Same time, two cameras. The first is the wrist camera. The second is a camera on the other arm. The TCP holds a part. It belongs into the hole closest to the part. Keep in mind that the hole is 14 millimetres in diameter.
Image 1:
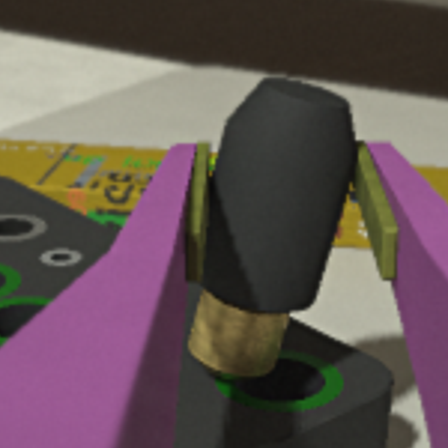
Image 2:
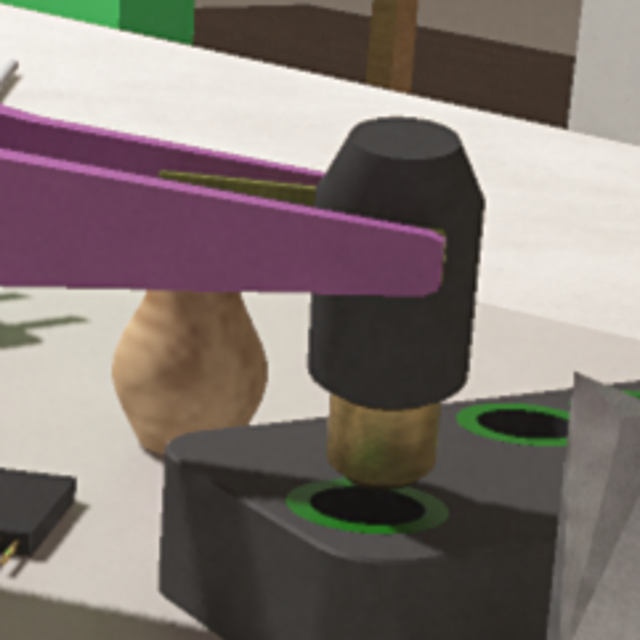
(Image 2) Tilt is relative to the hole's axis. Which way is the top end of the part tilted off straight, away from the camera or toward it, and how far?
Toward the camera, 12 degrees

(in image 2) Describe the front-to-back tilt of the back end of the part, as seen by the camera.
Leaning toward the camera

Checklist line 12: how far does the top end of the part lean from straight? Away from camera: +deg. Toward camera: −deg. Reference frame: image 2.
-12°

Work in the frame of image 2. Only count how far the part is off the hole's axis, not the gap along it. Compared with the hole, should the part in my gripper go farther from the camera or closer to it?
It should go closer to the camera.

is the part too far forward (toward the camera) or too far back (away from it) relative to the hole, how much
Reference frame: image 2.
too far back, 7.6 mm

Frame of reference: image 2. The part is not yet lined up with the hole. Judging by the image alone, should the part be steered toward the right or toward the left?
Toward the left
